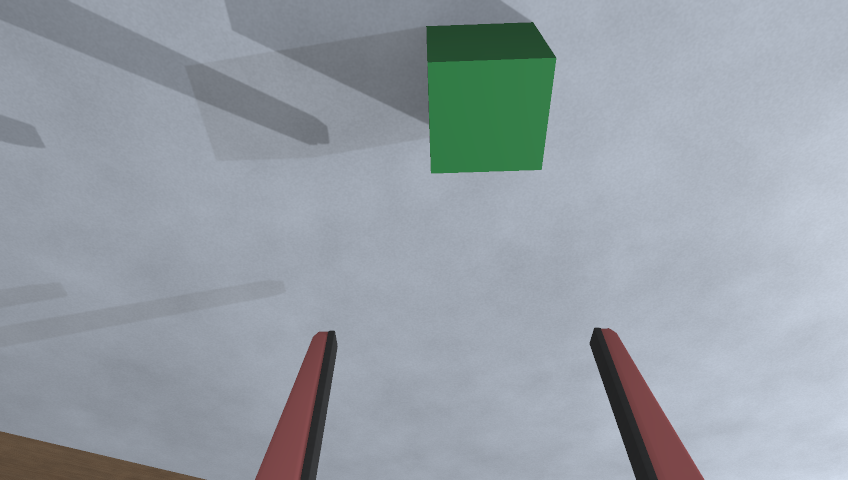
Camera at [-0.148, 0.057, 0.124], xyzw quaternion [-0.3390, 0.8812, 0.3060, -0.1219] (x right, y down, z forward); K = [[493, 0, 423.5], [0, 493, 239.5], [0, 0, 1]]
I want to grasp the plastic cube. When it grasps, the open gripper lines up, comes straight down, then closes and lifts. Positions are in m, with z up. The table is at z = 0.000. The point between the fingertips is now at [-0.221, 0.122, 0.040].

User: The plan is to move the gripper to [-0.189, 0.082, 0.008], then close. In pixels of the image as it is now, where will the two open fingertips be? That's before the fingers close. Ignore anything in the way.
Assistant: [339, 94] and [607, 91]

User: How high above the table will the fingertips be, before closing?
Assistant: 0.008 m

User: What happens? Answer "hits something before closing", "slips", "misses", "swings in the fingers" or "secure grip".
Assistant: secure grip

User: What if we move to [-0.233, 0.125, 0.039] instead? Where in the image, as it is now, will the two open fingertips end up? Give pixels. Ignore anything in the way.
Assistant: [364, 359] and [604, 357]

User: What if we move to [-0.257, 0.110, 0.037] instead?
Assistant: [467, 364] and [699, 362]
